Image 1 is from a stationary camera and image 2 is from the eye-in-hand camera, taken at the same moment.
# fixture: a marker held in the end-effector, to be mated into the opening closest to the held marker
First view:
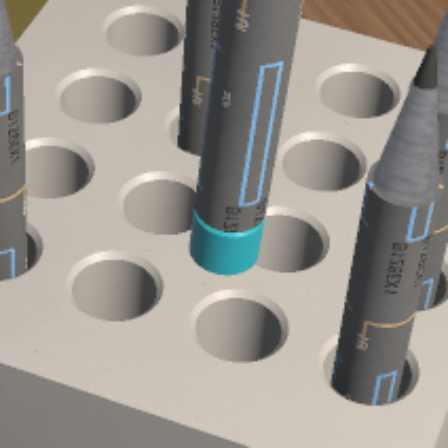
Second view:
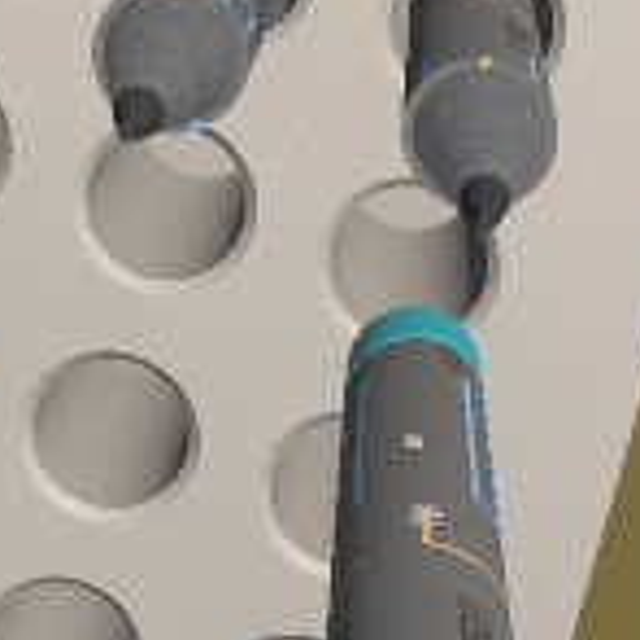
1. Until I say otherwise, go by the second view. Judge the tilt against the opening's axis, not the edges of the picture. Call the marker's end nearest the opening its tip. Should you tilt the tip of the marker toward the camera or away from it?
toward
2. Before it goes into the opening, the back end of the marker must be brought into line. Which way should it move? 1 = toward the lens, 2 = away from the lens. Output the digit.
2
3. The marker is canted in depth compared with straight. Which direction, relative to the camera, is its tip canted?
Away from the camera
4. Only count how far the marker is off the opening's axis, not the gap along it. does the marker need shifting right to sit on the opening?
no
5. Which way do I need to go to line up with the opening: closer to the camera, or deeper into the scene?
Closer to the camera.
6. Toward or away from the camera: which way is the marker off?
Away from the camera
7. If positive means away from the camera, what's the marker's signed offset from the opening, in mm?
+3.8 mm
